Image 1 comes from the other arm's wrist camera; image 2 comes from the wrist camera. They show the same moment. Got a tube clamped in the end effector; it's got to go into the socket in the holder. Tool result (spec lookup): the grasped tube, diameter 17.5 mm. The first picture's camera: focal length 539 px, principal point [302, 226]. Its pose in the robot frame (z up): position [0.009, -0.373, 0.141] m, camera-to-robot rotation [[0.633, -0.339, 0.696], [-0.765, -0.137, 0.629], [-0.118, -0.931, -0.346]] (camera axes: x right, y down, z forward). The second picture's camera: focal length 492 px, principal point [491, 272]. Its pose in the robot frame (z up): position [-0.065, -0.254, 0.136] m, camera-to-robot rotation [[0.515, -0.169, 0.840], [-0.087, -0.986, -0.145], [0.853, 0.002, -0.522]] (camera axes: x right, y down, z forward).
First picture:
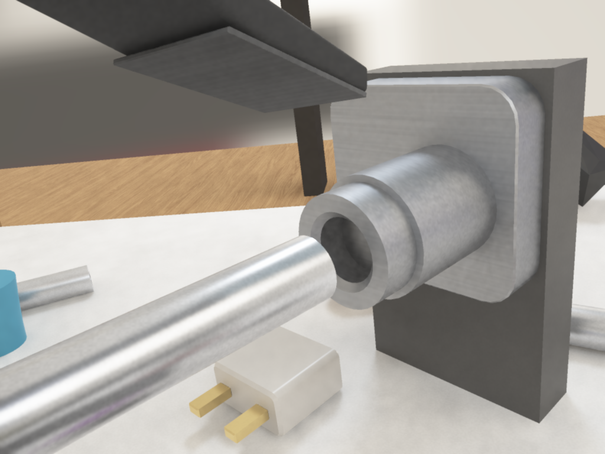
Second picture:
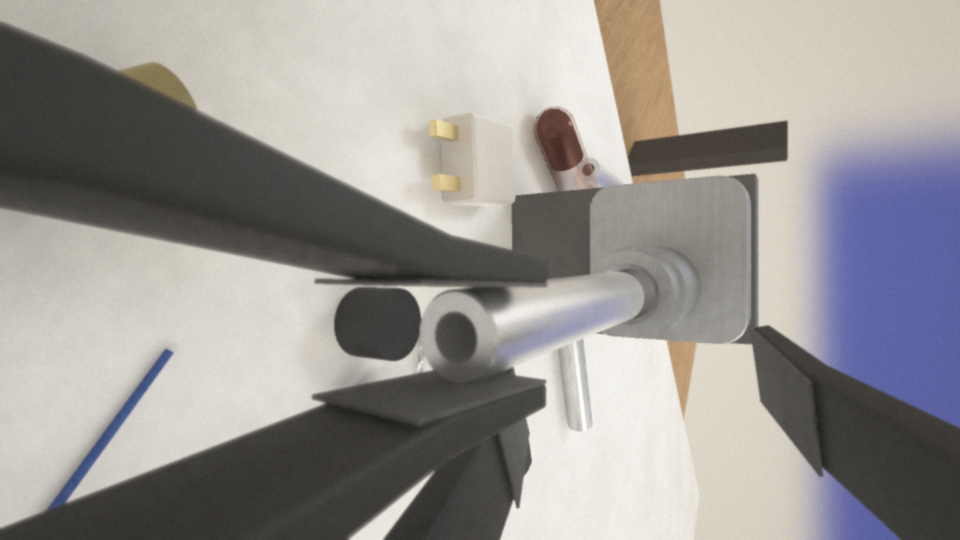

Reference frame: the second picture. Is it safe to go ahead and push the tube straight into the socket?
Yes. It's lined up and straight, so slide it straight in.
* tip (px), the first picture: [311, 268]
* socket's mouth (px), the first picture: [340, 252]
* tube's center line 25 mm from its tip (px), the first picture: [231, 308]
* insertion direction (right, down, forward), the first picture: [0.73, -0.32, 0.60]
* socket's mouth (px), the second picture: [628, 294]
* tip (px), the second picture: [618, 296]
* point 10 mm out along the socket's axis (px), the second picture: [619, 296]
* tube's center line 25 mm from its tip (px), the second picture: [594, 302]
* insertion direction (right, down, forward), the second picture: [0.52, -0.03, 0.85]
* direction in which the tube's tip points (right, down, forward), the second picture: [0.52, -0.03, 0.85]
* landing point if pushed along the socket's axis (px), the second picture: [627, 294]
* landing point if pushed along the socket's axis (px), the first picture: [340, 253]
